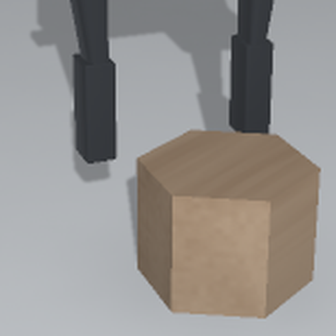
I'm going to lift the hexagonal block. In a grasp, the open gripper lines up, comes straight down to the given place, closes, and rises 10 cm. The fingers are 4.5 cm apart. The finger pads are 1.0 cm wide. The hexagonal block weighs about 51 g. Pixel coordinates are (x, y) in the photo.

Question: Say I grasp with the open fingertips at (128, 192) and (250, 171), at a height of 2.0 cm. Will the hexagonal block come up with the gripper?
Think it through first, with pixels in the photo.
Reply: Way in: clear.
The fingers overlap it by 2.0 cm from their tips.
They meet a corner or a slope.
That's too steep for friction to hold.
Answer: No
